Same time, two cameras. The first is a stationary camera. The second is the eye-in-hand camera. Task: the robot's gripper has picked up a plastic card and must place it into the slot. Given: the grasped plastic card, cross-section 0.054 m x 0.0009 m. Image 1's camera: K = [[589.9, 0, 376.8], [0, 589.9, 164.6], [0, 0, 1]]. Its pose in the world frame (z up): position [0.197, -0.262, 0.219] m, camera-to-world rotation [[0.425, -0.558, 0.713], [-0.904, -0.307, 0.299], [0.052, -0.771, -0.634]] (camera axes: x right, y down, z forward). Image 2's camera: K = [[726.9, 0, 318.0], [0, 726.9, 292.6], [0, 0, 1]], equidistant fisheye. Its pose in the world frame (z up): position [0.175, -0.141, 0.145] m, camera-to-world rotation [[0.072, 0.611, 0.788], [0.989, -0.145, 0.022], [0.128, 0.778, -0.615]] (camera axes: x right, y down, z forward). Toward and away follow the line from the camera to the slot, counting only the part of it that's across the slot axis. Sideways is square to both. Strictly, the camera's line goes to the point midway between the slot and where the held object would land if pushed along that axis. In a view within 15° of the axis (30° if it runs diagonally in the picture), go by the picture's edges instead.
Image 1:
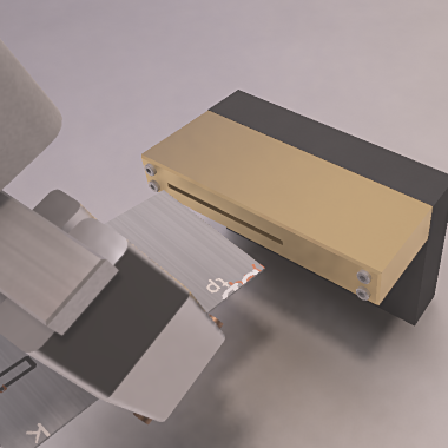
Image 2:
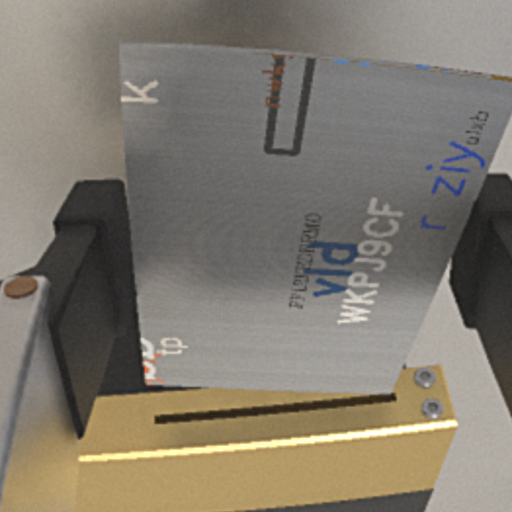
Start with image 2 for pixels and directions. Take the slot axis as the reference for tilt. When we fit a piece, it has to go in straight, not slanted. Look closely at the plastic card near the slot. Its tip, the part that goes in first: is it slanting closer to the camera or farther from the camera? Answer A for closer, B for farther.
B
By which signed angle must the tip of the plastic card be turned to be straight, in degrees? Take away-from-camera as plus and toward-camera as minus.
-1.9°
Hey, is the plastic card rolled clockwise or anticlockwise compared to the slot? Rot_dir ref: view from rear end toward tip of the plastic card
clockwise
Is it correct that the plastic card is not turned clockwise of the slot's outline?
No
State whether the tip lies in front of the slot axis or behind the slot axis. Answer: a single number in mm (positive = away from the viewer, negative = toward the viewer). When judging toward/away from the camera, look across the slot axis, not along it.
+1.3
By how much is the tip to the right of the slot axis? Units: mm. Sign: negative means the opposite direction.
-1.1
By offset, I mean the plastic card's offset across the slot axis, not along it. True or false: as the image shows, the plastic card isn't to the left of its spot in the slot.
False
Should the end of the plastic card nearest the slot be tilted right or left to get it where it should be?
right
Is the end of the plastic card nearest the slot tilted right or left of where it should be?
left
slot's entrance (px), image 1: (222, 212)
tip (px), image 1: (212, 227)
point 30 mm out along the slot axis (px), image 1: (161, 264)
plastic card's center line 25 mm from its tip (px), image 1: (153, 266)
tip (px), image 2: (269, 389)
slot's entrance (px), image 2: (275, 409)
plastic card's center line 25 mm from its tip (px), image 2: (280, 324)
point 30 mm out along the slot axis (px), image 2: (271, 332)
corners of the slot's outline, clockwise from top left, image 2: (154, 415), (395, 392), (397, 401), (154, 424)
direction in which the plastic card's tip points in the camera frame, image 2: [-0.14, 0.60, 0.79]
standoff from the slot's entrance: 6.9 mm
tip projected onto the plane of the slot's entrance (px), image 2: (270, 404)
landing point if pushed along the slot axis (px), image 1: (225, 216)
